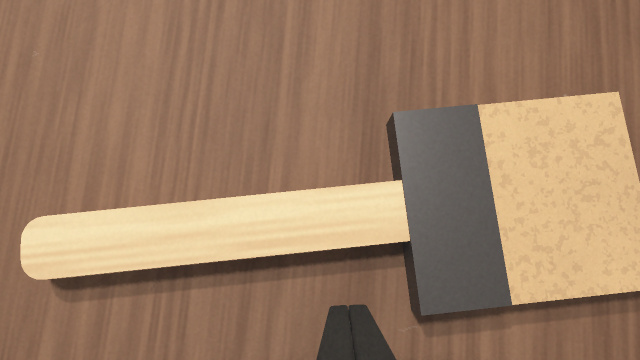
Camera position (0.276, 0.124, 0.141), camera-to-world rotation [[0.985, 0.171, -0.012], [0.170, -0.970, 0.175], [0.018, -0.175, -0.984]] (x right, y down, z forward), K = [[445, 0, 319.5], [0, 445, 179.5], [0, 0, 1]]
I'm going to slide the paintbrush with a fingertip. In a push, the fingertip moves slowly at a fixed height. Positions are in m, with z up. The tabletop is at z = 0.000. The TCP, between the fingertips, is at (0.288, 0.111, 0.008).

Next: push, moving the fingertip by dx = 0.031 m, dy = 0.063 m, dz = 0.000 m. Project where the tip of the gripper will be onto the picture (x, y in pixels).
(477, 122)

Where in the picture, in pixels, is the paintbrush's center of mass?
(411, 211)

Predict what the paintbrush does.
It slides along with almost no turn.

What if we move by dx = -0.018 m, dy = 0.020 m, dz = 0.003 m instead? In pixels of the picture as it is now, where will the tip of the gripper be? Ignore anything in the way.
(299, 232)
